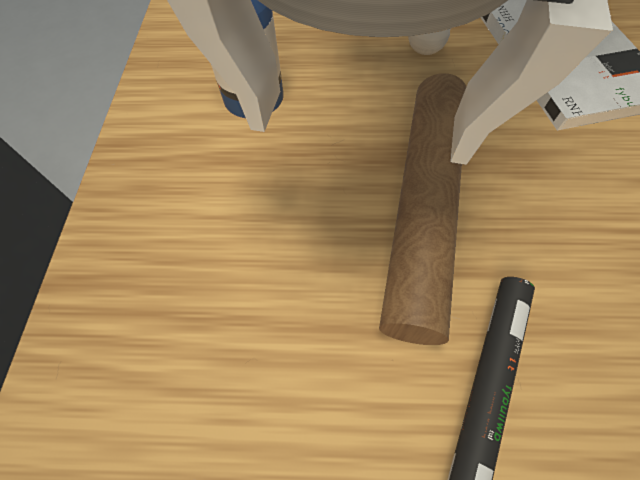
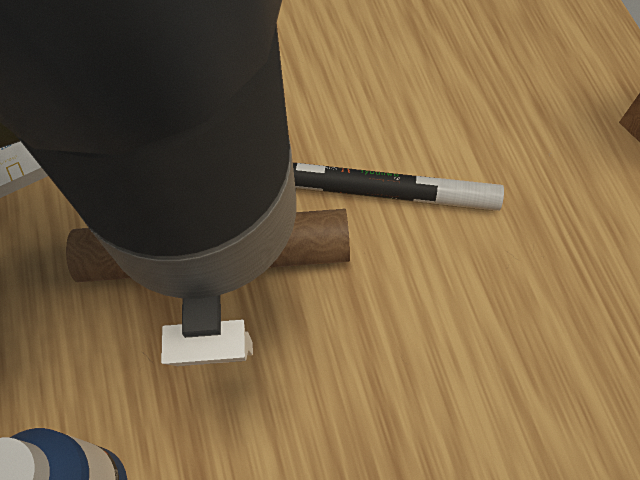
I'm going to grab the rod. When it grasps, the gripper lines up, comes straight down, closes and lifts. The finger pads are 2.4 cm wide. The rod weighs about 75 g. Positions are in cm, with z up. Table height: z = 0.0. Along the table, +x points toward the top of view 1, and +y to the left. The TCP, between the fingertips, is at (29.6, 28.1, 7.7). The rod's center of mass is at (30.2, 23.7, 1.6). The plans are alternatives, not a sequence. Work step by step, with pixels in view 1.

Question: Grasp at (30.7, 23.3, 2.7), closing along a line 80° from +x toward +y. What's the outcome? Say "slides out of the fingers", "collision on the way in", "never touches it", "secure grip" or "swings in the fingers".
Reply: Open fingertips: (371, 165) and (511, 183)
Their height above the table: 2.7 cm
Way in: clear.
The fingers overlap it by 0.4 cm from their tips.
They meet a corner or a slope.
That's too steep for friction to hold.
Answer: slides out of the fingers

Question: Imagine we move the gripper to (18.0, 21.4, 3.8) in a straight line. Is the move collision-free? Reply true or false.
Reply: Path of the gripper's tip: (360, 124) to (554, 444)
Height above the table: 7.7 cm to 3.8 cm
Nothing is in the way.
Answer: true

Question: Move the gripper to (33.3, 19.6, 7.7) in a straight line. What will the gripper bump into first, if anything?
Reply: Path of the gripper's tip: (360, 124) to (545, 57)
Height above the table: 7.7 cm to 7.7 cm
Nothing is in the way.
Answer: Nothing

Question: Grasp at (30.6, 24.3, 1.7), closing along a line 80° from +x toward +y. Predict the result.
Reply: Open fingertips: (353, 178) and (487, 196)
Their height above the table: 1.7 cm
Way in: clear.
The fingers overlap it by 1.4 cm from their tips.
Width at the pads: 3.0 cm
Once gripped, the pads press on it about 5° from head-on.
Weight: about 75 g
Center of mass: (429, 194), 0.3 cm horizontally from the middle of where it's gripped
The pads can hold that.
Answer: It's held firmly, and lifts cleanly.
